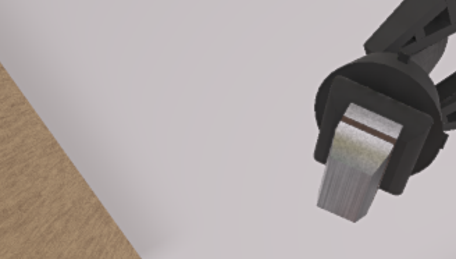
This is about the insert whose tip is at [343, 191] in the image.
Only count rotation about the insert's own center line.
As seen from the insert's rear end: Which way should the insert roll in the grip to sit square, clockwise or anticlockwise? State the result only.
Clockwise
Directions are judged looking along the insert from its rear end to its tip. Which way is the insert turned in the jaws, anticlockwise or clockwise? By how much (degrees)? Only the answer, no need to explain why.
Anticlockwise, 30°
